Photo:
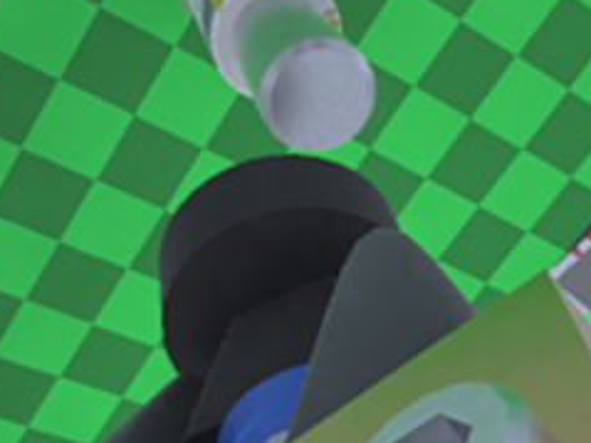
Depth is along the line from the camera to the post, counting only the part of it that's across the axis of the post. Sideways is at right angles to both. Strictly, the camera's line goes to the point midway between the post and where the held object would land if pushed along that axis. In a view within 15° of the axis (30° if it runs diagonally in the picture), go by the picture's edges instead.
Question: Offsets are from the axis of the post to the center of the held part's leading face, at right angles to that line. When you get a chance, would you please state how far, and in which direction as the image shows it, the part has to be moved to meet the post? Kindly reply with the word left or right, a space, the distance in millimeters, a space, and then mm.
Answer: right 14 mm
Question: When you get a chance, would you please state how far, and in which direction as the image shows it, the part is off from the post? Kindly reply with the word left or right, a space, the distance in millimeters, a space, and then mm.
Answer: left 14 mm
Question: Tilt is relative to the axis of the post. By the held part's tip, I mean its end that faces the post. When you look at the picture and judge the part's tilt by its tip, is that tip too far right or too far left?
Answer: The tip is too far right.
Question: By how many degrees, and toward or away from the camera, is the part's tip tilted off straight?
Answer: 6 degrees, toward the camera.
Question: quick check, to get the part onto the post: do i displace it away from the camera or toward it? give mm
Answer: toward the camera, 3 mm
